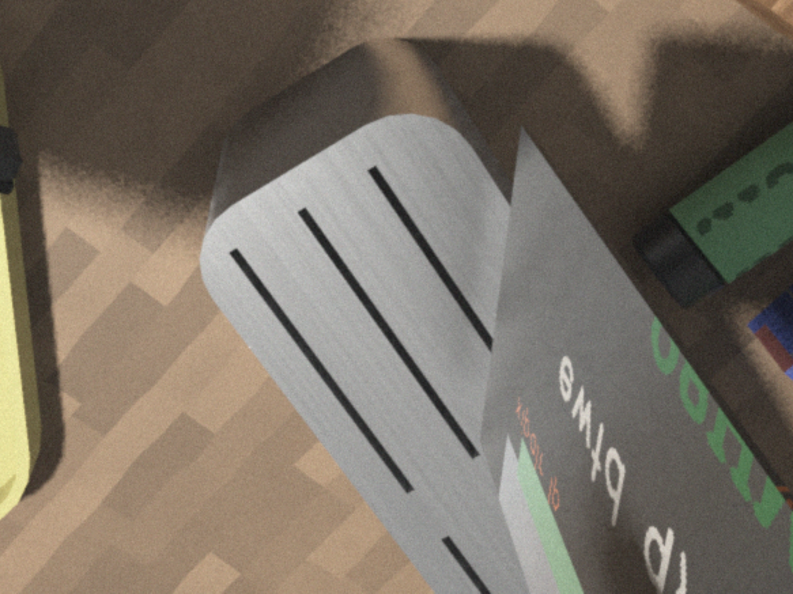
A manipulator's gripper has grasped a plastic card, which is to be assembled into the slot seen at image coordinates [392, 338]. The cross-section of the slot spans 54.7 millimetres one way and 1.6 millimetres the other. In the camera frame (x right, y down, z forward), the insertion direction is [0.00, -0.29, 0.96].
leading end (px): x=502, y=290
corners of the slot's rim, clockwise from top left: x=299, y=215, x=308, y=210, x=478, y=451, x=470, y=456
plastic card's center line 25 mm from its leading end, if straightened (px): x=537, y=386
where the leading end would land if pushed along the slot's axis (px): x=492, y=264
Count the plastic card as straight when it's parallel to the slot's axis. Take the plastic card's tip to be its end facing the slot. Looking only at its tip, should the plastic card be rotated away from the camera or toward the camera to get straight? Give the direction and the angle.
Away from the camera, 2°
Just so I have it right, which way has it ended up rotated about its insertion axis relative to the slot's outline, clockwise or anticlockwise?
Clockwise
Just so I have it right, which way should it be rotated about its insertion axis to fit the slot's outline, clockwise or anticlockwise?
Anticlockwise
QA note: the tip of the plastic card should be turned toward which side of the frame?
Right
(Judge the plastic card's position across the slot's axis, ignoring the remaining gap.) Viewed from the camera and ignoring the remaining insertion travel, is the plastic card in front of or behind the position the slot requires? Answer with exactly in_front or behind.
in_front
